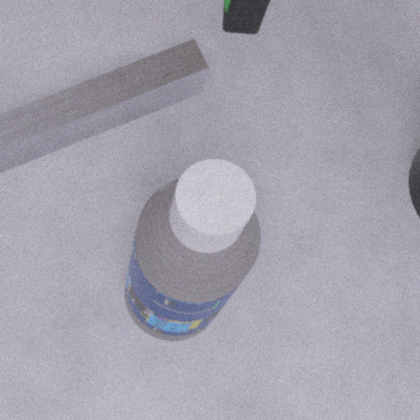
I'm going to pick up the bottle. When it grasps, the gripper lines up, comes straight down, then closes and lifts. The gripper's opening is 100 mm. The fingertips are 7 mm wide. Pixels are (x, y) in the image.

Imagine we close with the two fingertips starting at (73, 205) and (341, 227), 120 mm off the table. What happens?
It's held firmly, and lifts cleanly.
